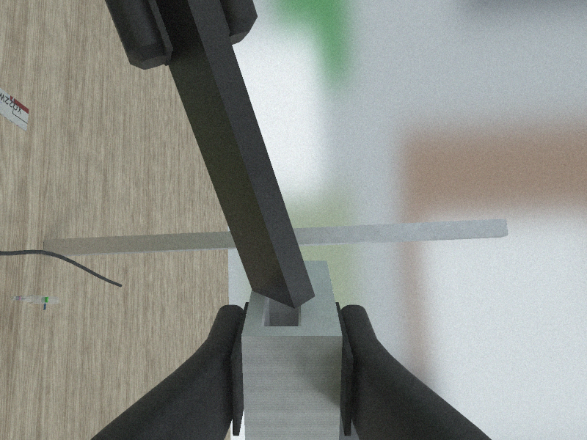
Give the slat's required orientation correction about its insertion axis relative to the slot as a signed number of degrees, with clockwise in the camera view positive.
35°

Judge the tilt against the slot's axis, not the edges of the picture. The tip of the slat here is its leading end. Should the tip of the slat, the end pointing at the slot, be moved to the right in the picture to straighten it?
No

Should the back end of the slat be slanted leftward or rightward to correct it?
It should be slanted rightward.

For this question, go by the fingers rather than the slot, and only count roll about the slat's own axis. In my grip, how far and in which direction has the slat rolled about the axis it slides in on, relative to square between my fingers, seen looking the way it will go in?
16° counterclockwise

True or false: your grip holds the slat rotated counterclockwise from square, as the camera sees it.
True
